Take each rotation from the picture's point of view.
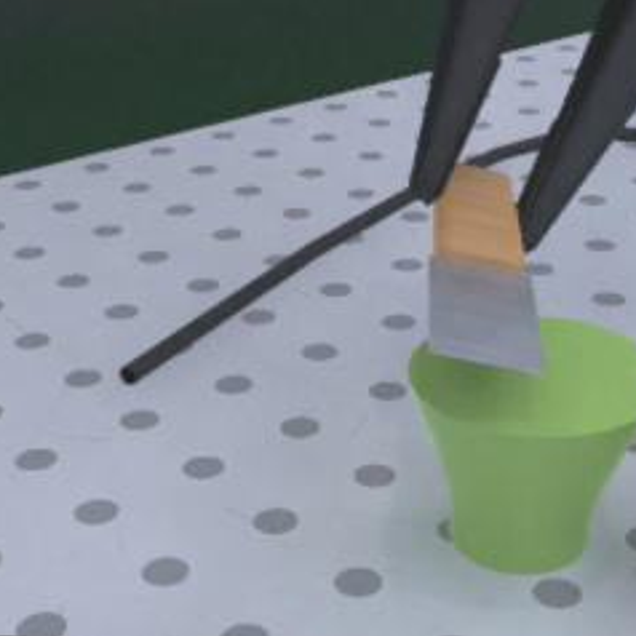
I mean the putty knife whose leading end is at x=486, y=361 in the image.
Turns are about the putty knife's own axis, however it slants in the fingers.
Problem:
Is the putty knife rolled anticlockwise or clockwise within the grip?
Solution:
anticlockwise
